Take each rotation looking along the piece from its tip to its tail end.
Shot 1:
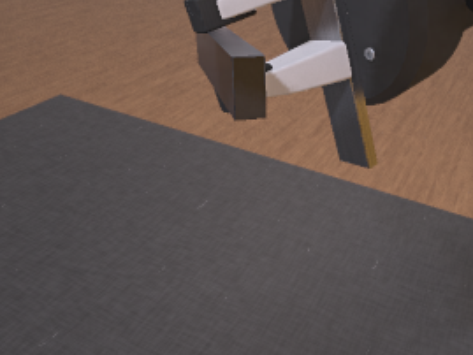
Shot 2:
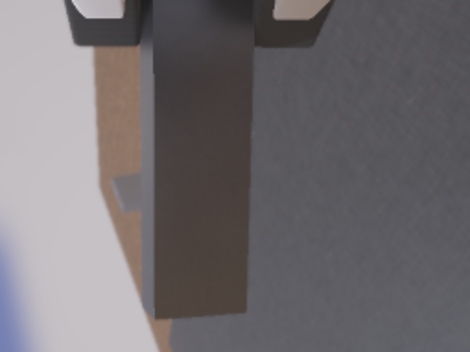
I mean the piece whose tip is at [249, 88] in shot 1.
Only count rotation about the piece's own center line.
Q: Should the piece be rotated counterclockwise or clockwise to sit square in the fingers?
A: counterclockwise
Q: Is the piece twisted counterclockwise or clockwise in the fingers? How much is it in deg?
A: clockwise, 15.0 degrees
